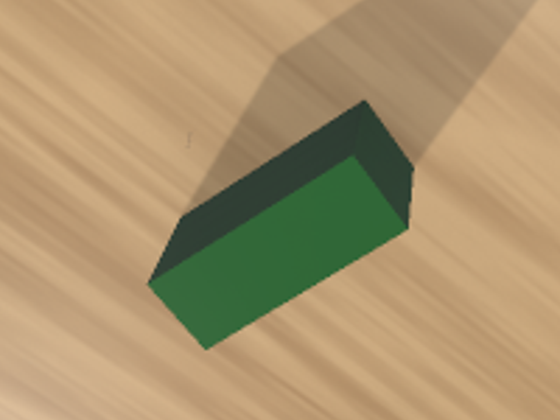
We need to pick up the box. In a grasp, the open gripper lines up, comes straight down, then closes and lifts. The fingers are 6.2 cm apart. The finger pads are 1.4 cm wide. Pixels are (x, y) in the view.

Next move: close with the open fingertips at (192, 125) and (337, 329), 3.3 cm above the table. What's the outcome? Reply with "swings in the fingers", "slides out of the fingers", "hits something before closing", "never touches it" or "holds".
holds
